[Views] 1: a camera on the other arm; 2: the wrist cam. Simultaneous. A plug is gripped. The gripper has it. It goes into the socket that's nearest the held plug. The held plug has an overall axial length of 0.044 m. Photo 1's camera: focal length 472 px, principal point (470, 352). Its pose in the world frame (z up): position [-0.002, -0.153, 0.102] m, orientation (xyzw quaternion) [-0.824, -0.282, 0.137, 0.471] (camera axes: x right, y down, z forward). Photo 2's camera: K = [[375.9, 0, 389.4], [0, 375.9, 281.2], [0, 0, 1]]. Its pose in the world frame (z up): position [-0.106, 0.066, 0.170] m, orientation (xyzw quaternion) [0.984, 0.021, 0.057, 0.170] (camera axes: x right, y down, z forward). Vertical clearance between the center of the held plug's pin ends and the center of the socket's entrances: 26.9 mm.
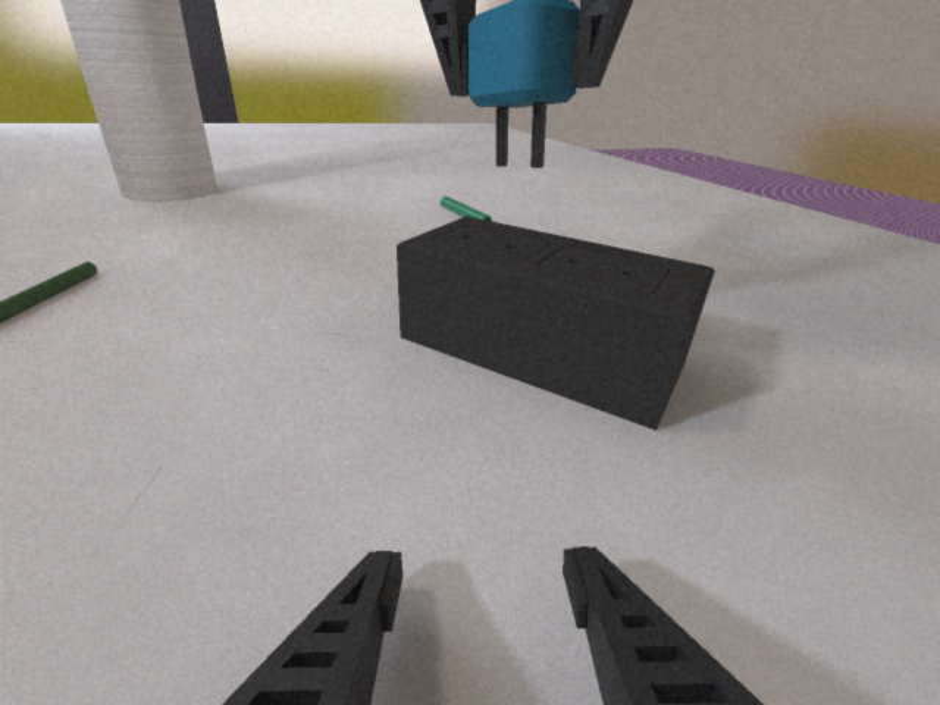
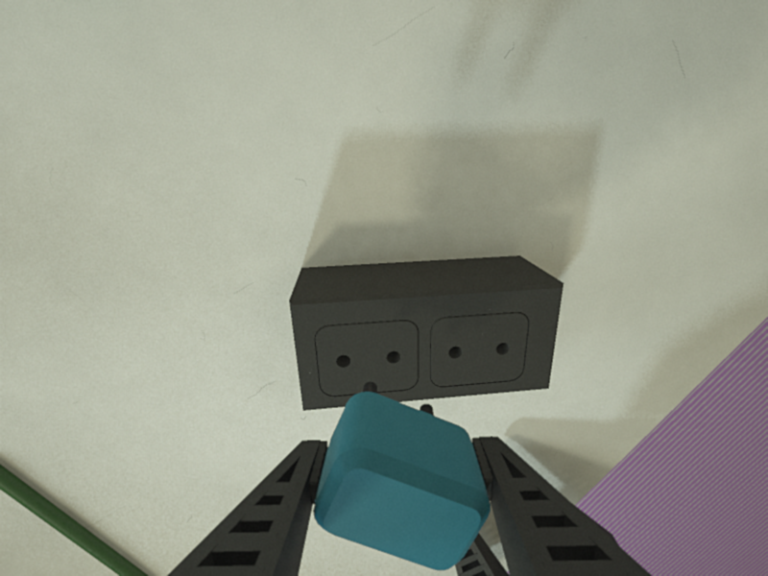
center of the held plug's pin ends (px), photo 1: (518, 167)
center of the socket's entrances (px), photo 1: (490, 241)
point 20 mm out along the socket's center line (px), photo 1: (493, 186)
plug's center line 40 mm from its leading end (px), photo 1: (522, 26)
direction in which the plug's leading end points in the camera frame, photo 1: [0.01, 0.92, 0.40]
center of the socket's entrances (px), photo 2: (368, 359)
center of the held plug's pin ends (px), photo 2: (398, 397)
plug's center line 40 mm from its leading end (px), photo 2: (401, 504)
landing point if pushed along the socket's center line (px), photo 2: (389, 353)
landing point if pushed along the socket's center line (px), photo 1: (511, 244)

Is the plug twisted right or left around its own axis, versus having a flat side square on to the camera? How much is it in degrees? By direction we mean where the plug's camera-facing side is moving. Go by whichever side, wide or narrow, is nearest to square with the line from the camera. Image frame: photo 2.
right, 25.1 degrees

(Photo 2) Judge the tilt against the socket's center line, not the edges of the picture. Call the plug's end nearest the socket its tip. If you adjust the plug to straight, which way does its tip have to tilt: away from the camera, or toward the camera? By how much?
Toward the camera, 5.5 degrees

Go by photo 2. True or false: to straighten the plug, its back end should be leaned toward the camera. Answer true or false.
false

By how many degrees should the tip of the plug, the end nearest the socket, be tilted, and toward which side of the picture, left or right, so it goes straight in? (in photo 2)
5.8° to the left

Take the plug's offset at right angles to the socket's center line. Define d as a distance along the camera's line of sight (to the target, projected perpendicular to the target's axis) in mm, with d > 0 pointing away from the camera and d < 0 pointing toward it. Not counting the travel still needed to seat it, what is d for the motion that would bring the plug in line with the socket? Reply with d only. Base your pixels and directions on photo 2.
1.0

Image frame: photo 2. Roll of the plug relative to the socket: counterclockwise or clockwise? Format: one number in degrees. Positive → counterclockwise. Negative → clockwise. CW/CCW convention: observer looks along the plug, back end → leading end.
-25.1

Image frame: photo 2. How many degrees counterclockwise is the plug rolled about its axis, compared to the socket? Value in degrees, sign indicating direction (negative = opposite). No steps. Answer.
-25.1

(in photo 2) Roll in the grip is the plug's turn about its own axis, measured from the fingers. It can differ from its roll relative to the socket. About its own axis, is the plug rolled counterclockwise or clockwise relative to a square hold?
clockwise

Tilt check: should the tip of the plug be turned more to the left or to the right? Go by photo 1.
left

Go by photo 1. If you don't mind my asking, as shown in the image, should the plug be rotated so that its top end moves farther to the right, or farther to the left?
Its top end should move 3.4° farther to the right.
